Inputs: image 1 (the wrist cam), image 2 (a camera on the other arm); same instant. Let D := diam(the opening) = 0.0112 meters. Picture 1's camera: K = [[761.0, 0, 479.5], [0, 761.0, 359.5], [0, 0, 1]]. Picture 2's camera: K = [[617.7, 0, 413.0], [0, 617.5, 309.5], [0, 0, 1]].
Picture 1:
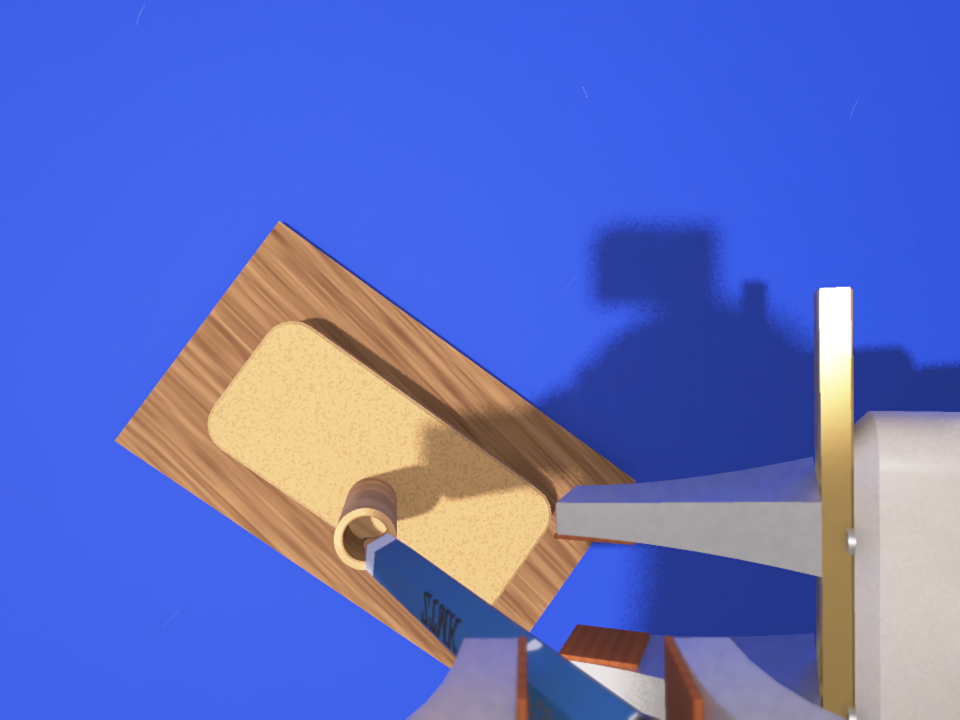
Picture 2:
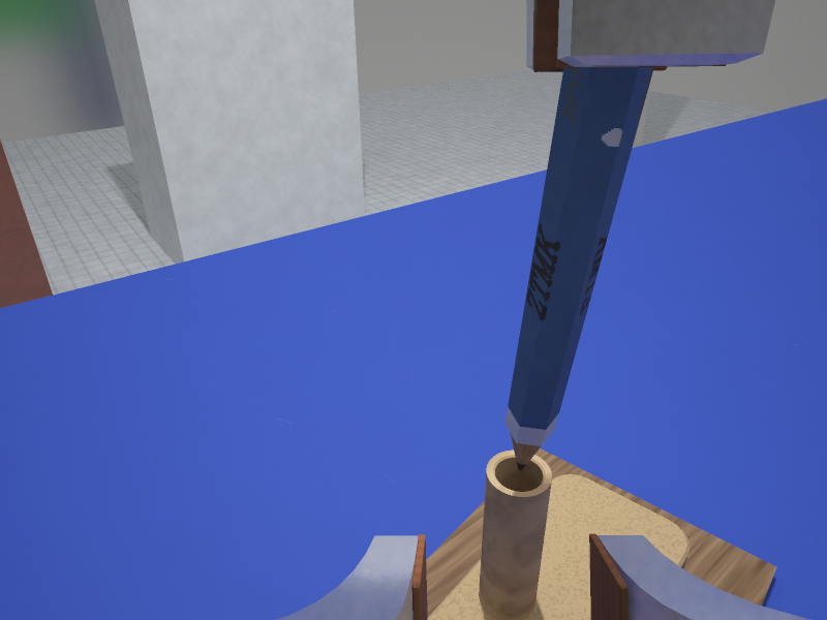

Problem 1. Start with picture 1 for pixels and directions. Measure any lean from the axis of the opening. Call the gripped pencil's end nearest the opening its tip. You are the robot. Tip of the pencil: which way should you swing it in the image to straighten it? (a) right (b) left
a

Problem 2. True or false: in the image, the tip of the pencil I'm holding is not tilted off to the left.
False
